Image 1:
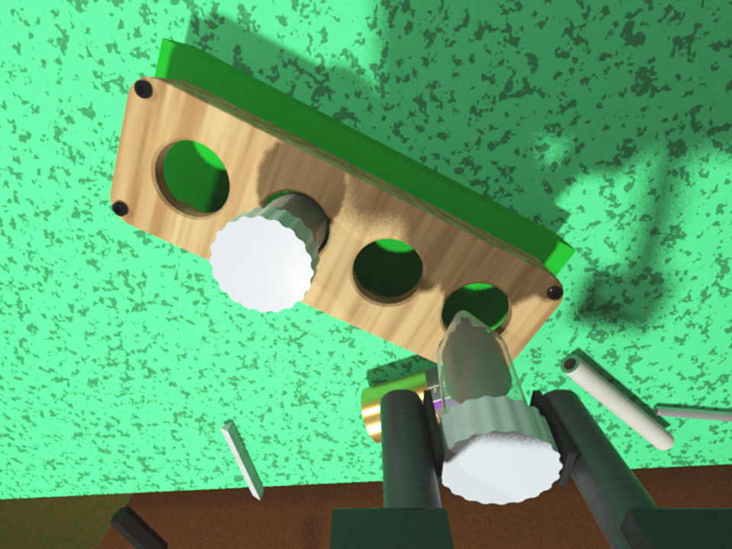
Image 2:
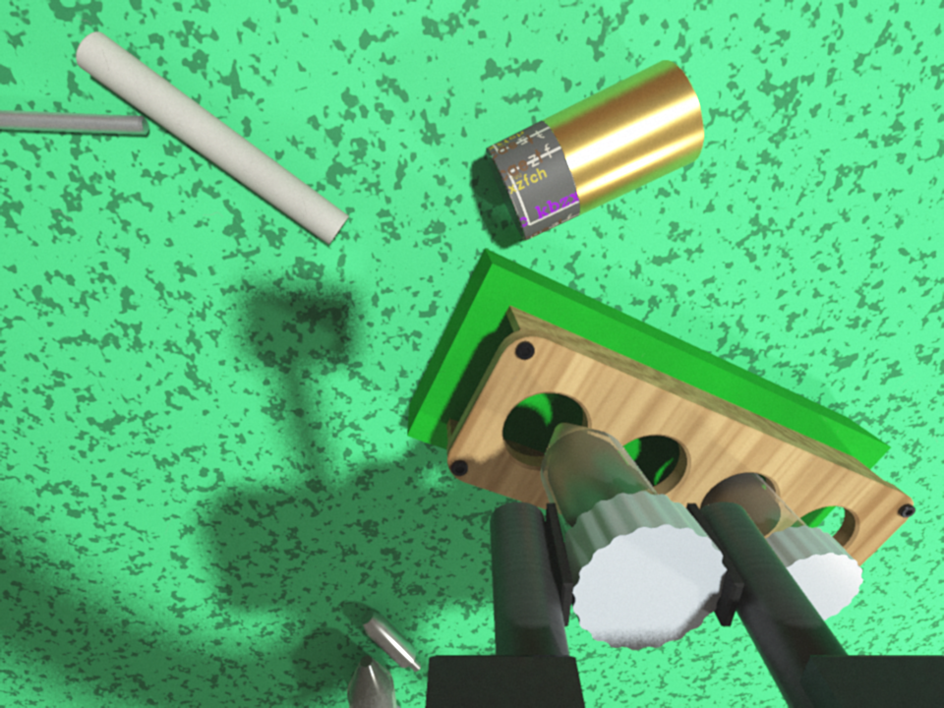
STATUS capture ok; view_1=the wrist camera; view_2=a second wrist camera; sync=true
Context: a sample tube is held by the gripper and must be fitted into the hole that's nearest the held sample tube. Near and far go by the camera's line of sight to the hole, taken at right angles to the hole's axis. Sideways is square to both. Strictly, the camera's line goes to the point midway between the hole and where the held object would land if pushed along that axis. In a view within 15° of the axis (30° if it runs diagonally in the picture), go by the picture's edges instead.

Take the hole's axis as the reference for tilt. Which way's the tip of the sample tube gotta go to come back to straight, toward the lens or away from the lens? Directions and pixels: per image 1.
Away
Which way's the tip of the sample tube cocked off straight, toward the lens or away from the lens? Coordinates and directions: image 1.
Toward
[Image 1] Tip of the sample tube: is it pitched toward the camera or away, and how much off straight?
Toward, 5°
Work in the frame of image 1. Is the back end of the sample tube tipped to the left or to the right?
left
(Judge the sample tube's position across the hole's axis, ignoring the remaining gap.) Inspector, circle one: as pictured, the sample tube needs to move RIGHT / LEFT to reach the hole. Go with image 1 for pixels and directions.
Right
